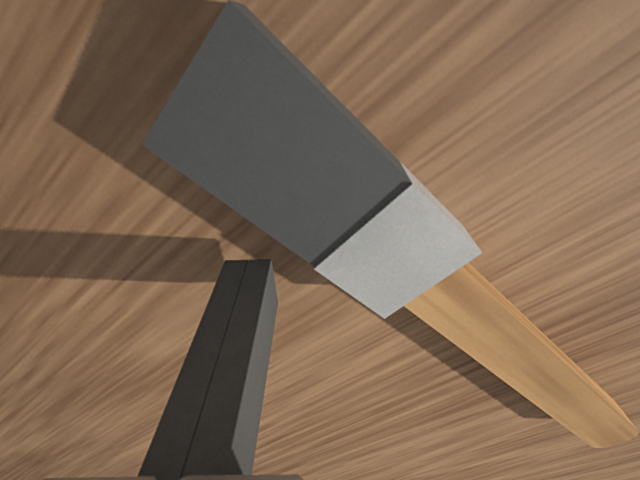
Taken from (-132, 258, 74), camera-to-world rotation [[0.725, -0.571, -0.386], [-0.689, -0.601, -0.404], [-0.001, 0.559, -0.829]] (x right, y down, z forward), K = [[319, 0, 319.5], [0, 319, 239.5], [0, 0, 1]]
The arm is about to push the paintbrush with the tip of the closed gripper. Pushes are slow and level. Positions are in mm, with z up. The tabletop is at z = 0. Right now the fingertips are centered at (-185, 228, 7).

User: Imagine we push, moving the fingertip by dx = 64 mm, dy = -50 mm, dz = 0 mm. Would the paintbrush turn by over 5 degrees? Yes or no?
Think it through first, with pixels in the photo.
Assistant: The push goes from (253, 280) to (559, 259).
In the photo, it goes mostly right.
The center of mass is at (455, 298).
The push's line passes above the center of mass.
Pushing right, above the center of mass, turns it clockwise.
Answer: Yes

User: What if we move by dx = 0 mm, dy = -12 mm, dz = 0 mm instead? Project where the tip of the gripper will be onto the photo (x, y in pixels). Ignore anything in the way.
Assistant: (286, 303)

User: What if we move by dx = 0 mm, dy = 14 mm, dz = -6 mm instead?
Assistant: (218, 239)

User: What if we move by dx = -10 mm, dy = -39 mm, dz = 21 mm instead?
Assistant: (326, 424)

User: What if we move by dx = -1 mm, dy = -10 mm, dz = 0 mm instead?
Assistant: (275, 301)
